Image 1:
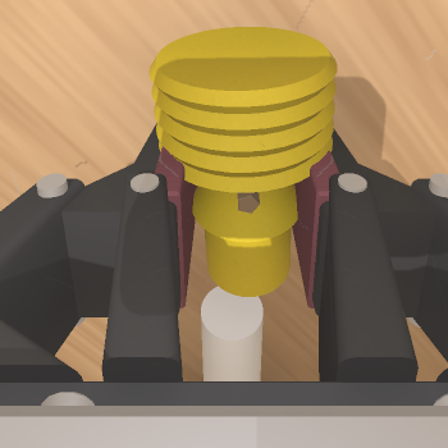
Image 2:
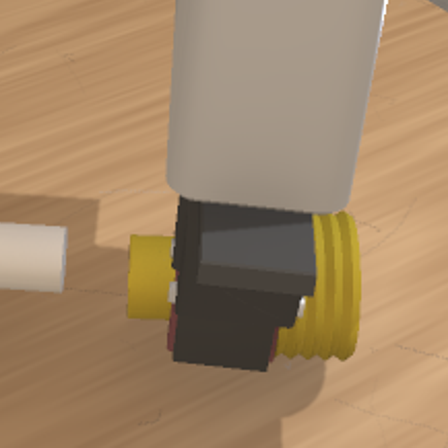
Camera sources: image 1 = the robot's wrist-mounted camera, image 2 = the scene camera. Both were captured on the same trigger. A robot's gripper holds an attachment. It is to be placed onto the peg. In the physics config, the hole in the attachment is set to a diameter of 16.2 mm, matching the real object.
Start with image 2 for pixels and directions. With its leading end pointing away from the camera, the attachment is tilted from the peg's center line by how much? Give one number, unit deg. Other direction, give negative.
-2
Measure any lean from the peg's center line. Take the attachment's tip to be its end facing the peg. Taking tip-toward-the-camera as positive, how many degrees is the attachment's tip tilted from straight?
2 degrees
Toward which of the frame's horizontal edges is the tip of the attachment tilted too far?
Toward the bottom edge
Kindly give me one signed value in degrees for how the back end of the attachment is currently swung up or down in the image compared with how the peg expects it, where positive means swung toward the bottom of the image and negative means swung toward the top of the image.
-2°
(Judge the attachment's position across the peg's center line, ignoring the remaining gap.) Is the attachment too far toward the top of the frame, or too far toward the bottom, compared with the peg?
Too far toward the bottom
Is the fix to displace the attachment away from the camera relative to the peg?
Yes
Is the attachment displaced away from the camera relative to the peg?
No
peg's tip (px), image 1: (232, 309)
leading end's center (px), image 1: (248, 261)
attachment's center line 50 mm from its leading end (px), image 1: (242, 69)
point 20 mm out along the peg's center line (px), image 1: (232, 250)
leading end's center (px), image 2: (128, 276)
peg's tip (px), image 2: (64, 259)
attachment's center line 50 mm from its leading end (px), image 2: (335, 284)
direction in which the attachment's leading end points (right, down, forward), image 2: [-1.00, -0.04, 0.02]
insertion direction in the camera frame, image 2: [-1.00, -0.06, 0.06]
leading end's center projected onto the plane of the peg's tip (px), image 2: (62, 271)
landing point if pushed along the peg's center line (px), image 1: (247, 308)
